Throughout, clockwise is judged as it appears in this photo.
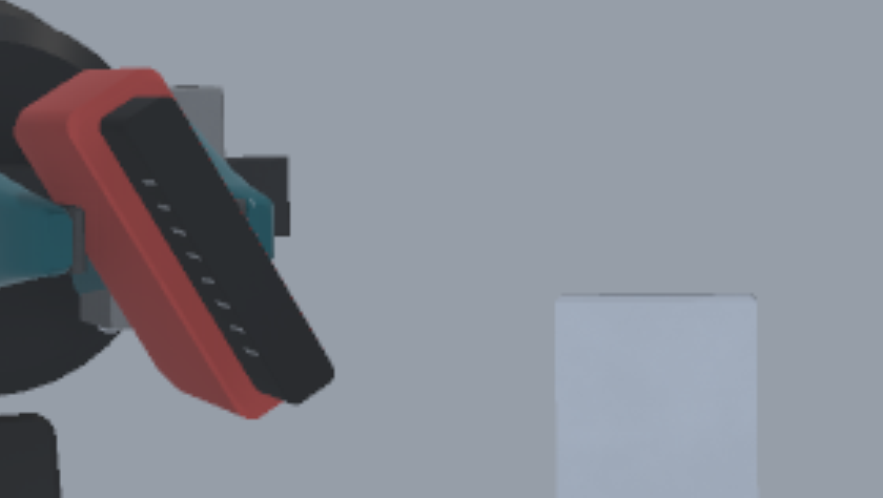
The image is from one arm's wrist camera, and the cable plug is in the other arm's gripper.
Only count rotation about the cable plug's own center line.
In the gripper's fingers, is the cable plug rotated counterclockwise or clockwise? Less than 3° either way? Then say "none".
counterclockwise
